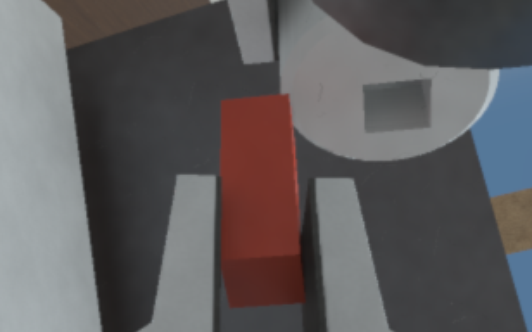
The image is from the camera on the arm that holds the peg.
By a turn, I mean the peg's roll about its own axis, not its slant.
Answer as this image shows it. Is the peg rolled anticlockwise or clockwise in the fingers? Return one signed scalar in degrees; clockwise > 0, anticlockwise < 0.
-9.0

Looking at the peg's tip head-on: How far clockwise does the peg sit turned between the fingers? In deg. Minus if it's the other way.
9.0

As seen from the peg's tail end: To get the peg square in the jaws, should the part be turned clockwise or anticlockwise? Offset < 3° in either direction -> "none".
Clockwise
